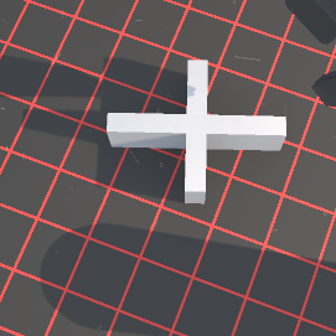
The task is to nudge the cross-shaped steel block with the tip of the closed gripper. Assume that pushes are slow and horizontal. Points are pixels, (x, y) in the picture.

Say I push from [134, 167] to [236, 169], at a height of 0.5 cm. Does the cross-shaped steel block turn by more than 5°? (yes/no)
yes
